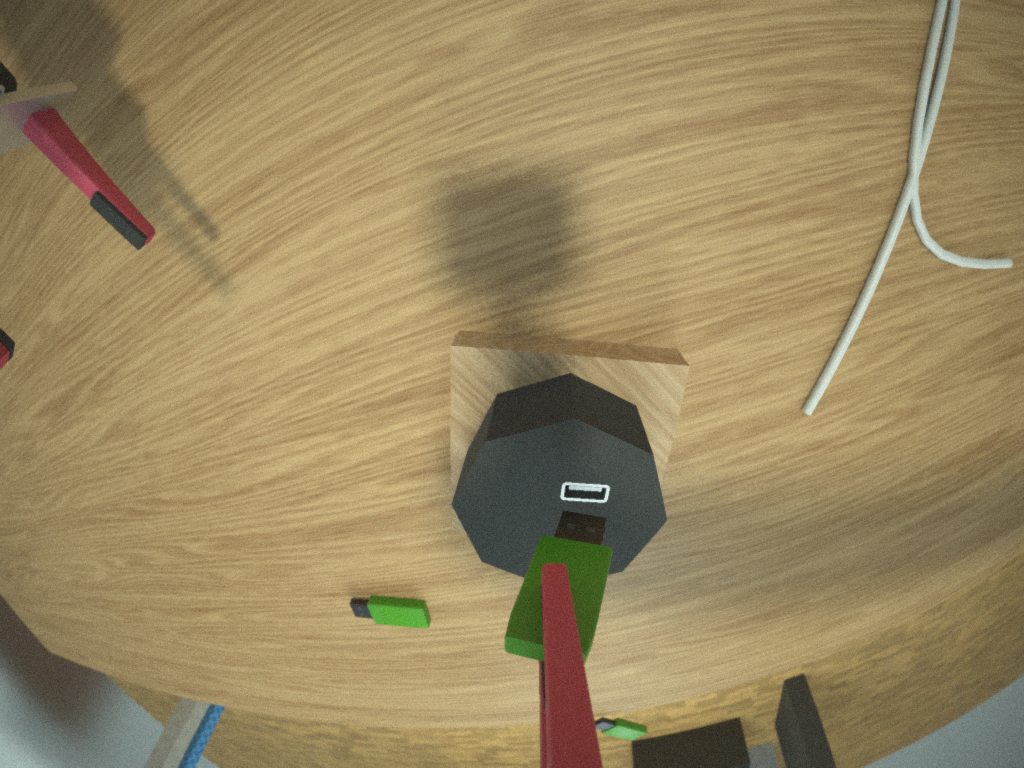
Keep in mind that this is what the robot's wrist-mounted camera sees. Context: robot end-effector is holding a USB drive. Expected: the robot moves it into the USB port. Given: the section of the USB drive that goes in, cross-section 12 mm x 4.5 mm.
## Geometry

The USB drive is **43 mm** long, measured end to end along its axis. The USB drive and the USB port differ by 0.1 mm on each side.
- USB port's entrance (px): (585, 492)
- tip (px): (584, 519)
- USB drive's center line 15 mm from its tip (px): (573, 558)
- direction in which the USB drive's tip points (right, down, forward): [0.30, -0.43, 0.85]
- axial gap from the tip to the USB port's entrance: 13 mm
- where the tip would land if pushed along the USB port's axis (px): (582, 491)

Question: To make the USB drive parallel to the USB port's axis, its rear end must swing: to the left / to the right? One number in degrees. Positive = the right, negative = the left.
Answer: 13.1

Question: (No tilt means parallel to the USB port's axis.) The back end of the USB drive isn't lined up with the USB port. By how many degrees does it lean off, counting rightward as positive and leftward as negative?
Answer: -13.1°

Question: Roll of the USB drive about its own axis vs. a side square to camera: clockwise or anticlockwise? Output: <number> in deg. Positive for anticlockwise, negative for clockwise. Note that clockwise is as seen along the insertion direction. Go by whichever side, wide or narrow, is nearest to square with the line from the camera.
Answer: 6.5
